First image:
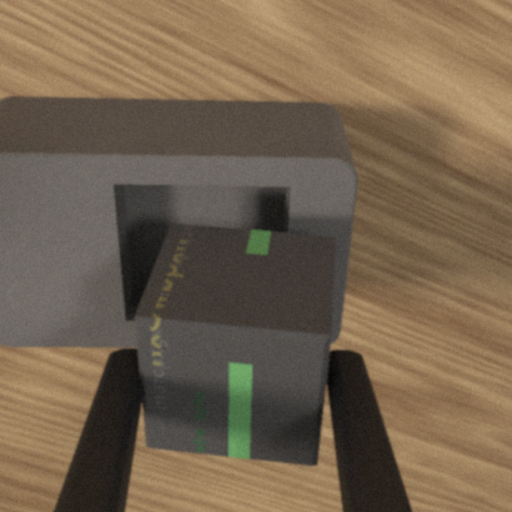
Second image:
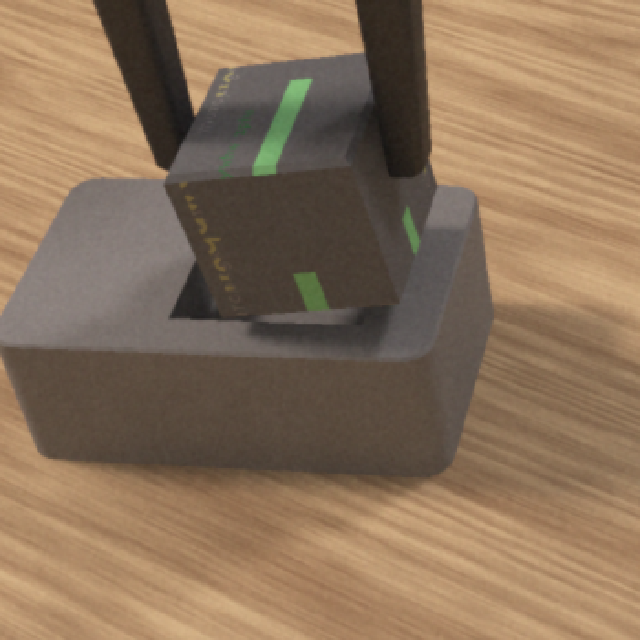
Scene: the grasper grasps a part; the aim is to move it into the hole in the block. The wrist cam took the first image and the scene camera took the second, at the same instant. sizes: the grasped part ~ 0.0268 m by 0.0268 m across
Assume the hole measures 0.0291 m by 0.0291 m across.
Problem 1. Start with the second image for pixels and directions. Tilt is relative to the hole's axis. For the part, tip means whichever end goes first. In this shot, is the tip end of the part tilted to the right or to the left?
It's tilted to the right.

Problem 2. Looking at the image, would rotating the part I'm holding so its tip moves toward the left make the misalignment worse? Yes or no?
No

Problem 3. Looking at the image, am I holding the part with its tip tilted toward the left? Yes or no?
No

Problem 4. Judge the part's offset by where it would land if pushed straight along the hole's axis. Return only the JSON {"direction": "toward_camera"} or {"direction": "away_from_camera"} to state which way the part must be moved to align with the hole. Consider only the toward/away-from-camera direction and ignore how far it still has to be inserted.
{"direction": "away_from_camera"}

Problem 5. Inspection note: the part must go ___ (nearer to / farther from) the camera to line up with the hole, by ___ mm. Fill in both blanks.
Farther from, 6.9 mm

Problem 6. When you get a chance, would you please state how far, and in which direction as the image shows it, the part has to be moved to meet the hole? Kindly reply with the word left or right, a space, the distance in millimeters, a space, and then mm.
left 6.4 mm

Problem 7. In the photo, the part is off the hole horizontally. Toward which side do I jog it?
The left side

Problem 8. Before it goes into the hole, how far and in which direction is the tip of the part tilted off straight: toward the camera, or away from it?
2° toward the camera
